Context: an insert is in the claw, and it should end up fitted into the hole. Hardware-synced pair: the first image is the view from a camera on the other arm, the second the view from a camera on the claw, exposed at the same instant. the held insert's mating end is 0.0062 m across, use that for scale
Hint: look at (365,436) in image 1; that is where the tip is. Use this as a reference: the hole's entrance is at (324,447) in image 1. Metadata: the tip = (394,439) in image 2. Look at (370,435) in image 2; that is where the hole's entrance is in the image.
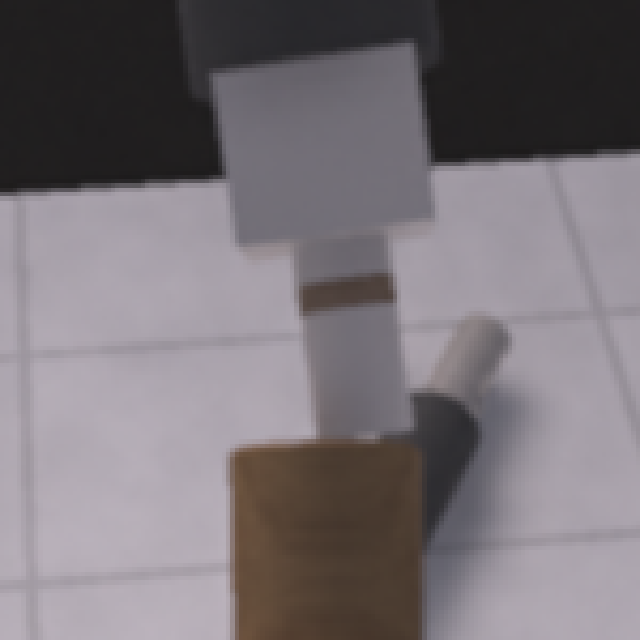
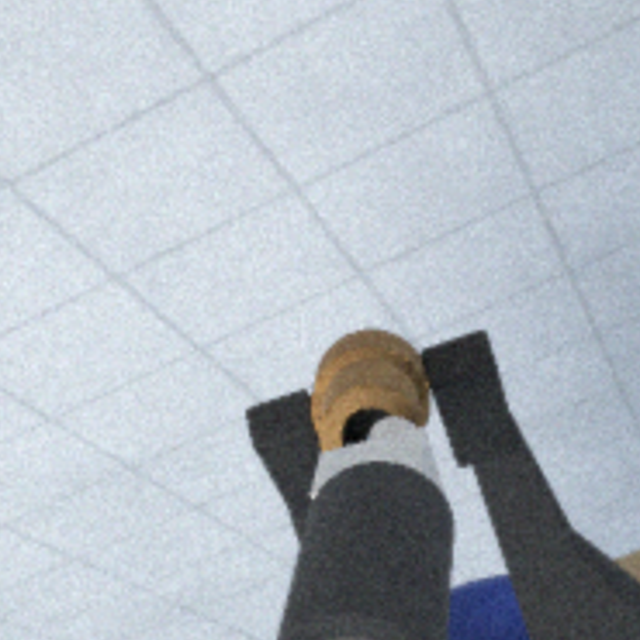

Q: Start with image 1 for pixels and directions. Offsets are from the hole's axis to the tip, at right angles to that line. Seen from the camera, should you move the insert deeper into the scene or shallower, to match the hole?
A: Deeper

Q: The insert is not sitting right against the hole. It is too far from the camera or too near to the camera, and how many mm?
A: Too near to the camera, by 1.3 mm.

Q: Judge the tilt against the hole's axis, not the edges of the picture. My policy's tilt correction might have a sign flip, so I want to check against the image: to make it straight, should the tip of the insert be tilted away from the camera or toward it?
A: The tip should be tilted toward the camera.
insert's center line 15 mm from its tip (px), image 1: (333,198)
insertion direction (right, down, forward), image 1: [0.02, 1.00, -0.01]
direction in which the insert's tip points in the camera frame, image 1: [0.14, 0.99, 0.10]
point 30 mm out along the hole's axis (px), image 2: (369,519)
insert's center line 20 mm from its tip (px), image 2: (382,517)
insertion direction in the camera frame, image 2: [0.05, -0.43, 0.90]
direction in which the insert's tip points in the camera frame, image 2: [0.12, -0.55, 0.82]
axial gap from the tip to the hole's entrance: 0.6 mm
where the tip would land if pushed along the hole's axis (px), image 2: (394,438)
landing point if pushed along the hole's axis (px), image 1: (365,445)
